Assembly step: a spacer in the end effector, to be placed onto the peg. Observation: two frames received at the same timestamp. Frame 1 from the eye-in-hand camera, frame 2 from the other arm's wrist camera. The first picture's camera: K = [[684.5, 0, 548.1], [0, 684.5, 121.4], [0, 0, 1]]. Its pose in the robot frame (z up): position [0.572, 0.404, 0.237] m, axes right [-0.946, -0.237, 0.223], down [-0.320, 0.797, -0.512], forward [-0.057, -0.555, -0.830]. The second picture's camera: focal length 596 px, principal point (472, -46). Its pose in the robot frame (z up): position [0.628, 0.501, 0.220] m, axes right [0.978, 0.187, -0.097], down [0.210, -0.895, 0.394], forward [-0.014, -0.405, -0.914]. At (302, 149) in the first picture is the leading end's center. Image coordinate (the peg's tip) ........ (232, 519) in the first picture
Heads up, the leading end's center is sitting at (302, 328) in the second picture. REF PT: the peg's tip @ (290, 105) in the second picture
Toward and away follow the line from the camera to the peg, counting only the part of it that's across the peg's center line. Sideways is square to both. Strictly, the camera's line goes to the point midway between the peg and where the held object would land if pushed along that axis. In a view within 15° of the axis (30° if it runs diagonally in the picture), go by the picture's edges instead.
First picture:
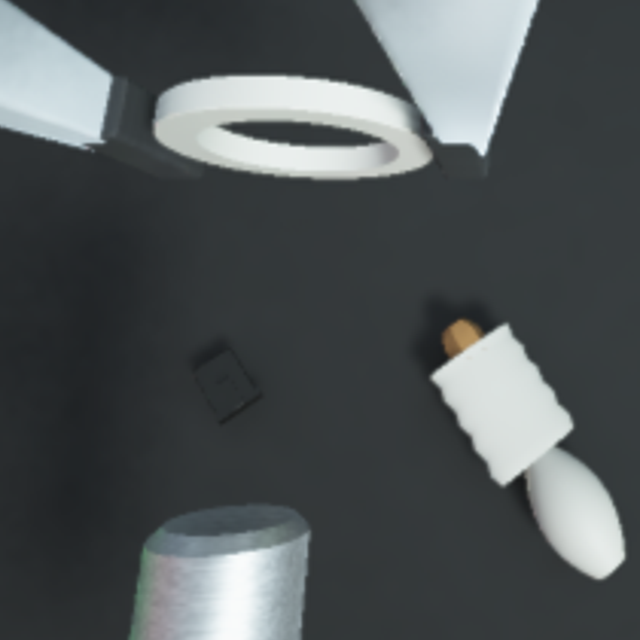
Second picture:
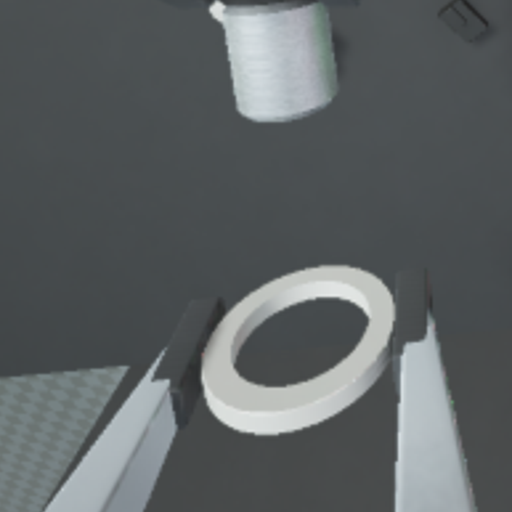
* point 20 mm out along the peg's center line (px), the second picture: (302, 184)
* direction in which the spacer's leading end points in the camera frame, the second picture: [-0.09, -0.98, -0.15]
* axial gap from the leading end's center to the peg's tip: 57.3 mm
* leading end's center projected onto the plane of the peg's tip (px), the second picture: (268, 108)
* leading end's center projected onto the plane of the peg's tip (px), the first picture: (263, 519)
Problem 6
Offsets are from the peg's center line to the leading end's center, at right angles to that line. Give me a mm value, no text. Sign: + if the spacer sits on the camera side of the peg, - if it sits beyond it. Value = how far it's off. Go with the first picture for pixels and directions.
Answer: 2.1
